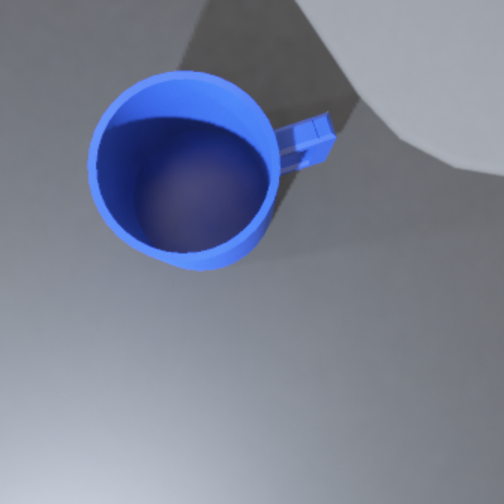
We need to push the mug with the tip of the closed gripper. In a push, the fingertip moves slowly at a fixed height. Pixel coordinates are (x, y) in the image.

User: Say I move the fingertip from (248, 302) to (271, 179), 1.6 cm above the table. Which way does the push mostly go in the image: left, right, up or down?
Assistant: up

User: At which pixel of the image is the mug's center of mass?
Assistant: (206, 182)

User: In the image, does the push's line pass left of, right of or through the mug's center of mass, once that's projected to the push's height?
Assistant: Right of it

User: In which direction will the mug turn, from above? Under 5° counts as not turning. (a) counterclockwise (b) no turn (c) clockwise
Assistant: a
